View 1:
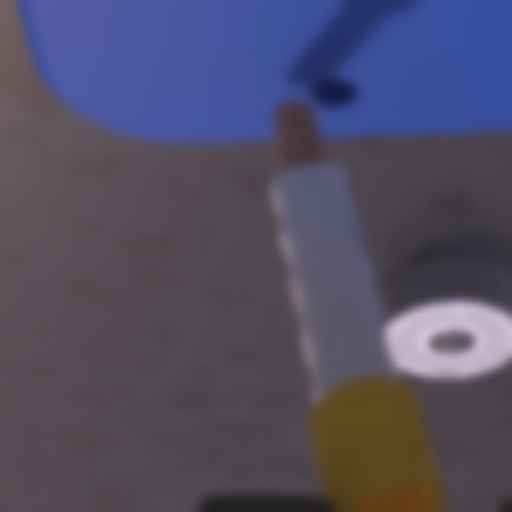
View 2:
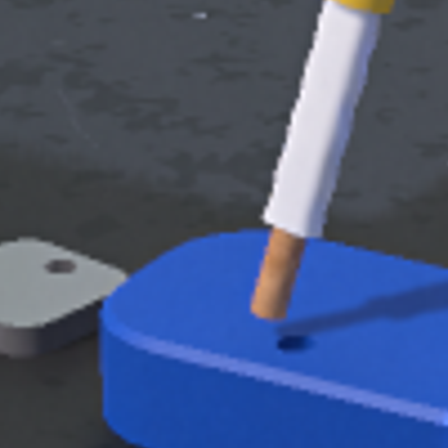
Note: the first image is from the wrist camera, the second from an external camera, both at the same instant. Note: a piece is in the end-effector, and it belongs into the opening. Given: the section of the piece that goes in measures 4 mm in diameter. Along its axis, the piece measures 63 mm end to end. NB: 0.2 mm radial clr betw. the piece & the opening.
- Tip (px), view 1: [293, 116]
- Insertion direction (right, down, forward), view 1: [-0.04, -0.73, 0.68]
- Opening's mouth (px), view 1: [334, 93]
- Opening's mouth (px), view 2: [295, 343]
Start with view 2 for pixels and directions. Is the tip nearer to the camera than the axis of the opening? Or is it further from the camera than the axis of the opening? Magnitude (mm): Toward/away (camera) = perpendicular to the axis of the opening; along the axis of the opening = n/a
Further, 2.1 mm
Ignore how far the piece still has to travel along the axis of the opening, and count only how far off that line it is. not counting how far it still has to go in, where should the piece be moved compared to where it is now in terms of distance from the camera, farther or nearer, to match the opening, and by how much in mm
nearer, 2.1 mm
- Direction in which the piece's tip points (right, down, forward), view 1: [-0.20, -0.50, 0.84]
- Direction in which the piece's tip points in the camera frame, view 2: [-0.26, 0.96, 0.11]
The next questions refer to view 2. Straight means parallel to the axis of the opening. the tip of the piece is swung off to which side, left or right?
left
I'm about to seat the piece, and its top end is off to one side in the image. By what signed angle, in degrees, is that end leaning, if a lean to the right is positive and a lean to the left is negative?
16°
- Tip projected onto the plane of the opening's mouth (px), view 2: [267, 336]
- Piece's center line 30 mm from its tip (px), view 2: [340, 55]
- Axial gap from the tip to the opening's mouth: 2.6 mm
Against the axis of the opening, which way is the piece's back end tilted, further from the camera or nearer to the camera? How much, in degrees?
Further, 9 degrees
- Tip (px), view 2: [267, 314]
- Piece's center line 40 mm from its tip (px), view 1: [374, 456]
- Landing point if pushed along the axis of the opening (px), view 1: [293, 93]
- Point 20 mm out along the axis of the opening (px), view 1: [335, 285]
